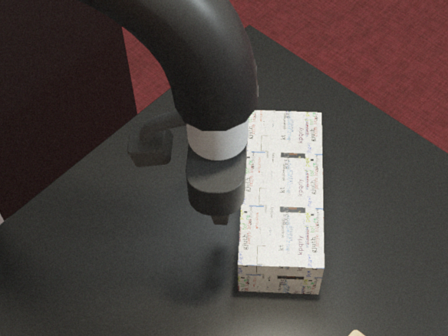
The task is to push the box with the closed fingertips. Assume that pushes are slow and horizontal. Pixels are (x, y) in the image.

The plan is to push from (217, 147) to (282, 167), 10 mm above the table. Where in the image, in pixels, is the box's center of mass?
(281, 198)

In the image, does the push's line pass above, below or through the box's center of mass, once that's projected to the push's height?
Above it

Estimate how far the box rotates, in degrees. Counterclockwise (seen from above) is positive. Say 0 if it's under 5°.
-25
